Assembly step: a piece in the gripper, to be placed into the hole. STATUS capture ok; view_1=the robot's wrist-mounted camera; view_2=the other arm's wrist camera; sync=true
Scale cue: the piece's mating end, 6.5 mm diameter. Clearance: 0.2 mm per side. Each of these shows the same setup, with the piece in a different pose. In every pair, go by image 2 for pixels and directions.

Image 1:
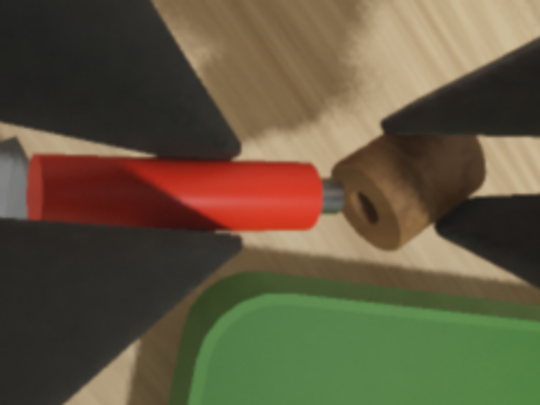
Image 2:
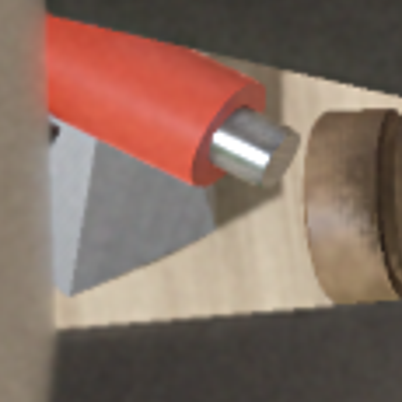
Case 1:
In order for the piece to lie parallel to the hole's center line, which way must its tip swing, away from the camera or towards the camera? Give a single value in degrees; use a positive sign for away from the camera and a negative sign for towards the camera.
4
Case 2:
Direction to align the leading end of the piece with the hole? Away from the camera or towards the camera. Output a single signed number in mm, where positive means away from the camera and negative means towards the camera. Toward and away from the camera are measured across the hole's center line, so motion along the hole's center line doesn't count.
1
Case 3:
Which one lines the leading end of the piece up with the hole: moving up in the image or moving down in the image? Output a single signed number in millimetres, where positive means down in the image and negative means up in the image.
5
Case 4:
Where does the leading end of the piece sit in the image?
[281, 160]
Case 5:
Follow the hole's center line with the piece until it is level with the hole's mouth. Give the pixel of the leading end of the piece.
[326, 157]
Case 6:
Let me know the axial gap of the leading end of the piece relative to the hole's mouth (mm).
4

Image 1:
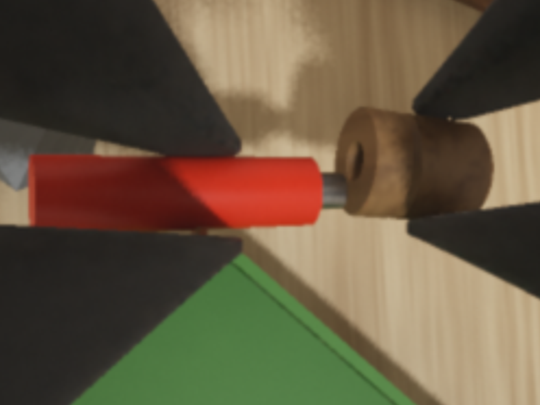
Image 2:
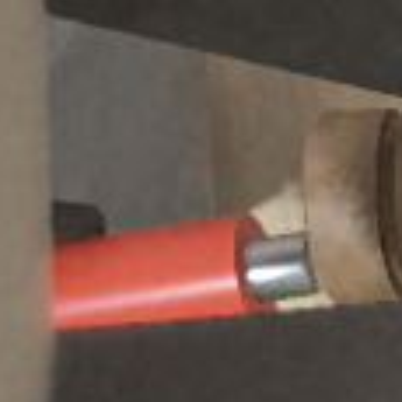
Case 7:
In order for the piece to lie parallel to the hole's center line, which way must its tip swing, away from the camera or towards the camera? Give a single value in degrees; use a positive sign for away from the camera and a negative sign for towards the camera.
1
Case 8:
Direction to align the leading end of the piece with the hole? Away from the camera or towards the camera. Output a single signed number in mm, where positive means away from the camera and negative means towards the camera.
-1
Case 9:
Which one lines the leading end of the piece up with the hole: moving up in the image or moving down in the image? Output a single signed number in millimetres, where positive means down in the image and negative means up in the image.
-5
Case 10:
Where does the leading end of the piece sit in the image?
[314, 261]
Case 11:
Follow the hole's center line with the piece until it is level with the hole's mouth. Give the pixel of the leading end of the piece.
[335, 260]
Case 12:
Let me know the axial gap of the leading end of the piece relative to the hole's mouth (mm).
2

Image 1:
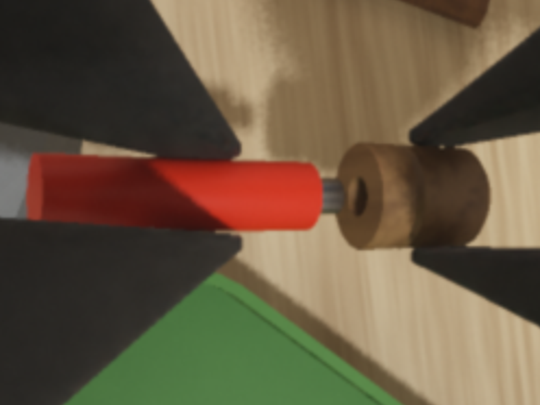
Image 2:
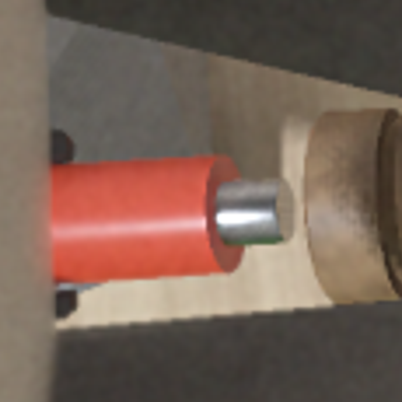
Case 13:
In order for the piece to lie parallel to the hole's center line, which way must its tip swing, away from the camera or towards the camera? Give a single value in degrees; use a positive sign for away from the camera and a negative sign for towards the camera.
0
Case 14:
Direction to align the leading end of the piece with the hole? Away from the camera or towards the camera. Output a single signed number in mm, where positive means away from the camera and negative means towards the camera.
0
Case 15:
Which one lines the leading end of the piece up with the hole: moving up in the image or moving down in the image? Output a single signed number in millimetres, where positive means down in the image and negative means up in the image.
0
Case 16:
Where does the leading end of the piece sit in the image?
[286, 210]
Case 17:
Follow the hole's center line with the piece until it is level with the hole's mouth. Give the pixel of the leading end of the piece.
[330, 207]
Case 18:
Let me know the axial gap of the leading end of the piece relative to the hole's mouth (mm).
4

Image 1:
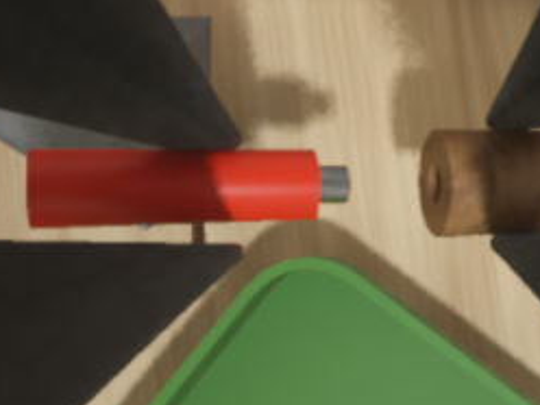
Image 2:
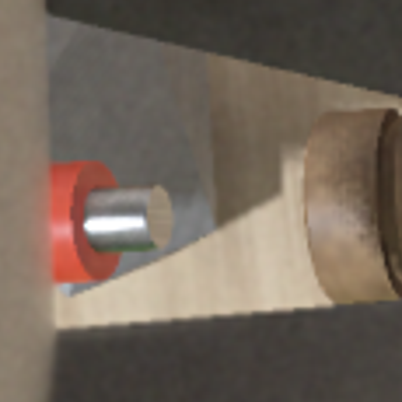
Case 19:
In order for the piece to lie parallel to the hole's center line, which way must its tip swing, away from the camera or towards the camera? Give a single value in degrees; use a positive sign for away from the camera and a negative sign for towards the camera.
0
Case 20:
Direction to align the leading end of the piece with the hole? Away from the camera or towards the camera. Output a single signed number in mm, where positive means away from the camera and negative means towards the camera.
0
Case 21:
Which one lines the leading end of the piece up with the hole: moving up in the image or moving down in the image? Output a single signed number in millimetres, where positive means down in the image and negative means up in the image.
0
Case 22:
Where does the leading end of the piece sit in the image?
[160, 216]
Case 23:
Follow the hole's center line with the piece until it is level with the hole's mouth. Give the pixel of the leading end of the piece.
[330, 206]
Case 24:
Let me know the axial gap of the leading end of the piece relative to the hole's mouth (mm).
16
